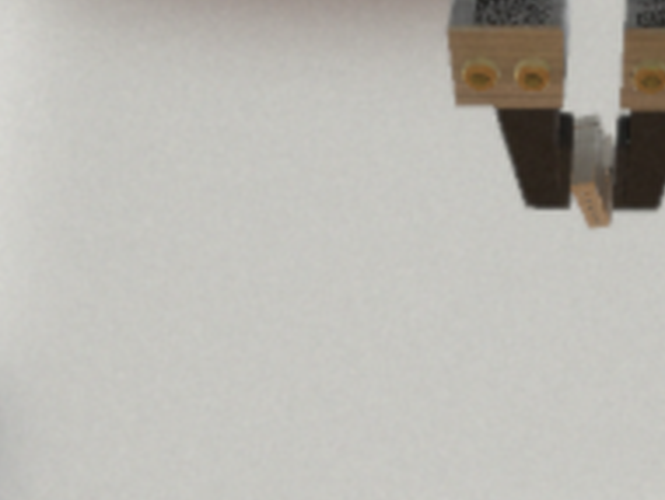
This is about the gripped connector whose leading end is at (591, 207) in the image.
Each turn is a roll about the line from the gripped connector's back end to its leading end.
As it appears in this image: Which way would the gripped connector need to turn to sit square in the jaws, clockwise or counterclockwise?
Clockwise
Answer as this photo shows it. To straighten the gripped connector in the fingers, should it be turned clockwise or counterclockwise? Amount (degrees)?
16° clockwise
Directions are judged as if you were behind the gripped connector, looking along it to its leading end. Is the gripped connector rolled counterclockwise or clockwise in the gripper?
Clockwise
